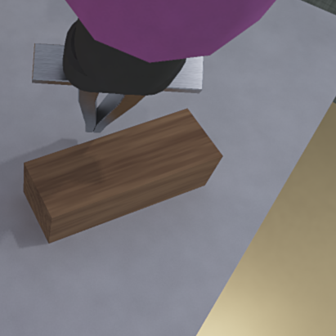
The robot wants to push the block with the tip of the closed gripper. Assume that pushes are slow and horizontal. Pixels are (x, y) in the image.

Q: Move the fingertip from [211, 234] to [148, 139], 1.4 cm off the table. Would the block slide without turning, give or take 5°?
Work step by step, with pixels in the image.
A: In the image, it goes mostly up.
The center of mass is at [119, 174]. Projected to the push's height, it's at [118, 178].
The push's line passes right of the center of mass.
Pushing up, right of the center of mass, turns it counterclockwise.
Answer: No
